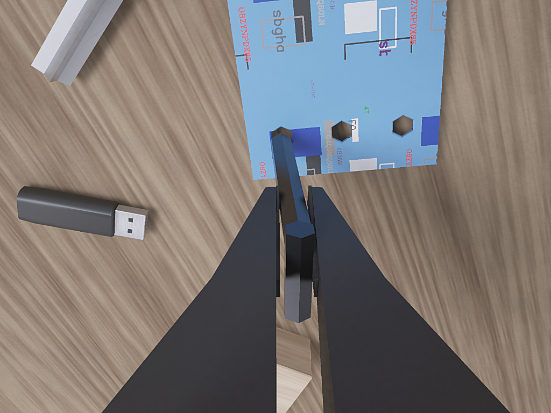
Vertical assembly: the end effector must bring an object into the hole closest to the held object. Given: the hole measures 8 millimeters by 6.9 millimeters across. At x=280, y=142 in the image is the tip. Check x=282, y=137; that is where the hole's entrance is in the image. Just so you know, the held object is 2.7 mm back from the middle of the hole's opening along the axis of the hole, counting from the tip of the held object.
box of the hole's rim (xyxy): [271, 127, 292, 147]
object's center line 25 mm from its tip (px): x=286, y=174
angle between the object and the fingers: 13.7 degrees
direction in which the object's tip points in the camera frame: [-0.06, -0.49, 0.87]
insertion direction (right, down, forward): [0.02, -0.50, 0.86]
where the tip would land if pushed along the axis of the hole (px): x=280, y=139
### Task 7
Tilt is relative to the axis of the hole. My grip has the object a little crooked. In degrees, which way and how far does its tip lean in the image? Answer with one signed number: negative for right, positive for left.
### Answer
4.9°
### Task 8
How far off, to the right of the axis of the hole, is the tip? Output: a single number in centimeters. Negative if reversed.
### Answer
-0.04
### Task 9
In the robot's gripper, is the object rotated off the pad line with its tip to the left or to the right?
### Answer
left
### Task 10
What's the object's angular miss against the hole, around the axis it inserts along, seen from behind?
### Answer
6.3 degrees clockwise
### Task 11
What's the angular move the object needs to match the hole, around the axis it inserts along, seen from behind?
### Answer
6.3 degrees counterclockwise
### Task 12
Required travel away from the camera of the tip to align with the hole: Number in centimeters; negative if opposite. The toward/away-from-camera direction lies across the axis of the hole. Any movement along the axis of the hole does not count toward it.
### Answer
-0.07
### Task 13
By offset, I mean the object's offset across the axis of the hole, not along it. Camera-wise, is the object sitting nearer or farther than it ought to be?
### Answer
farther
